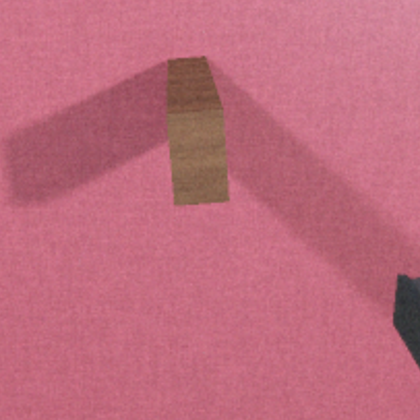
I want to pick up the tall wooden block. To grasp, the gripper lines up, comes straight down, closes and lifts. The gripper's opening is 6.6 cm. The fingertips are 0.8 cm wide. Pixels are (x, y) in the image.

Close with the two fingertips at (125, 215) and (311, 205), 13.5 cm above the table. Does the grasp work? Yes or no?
No
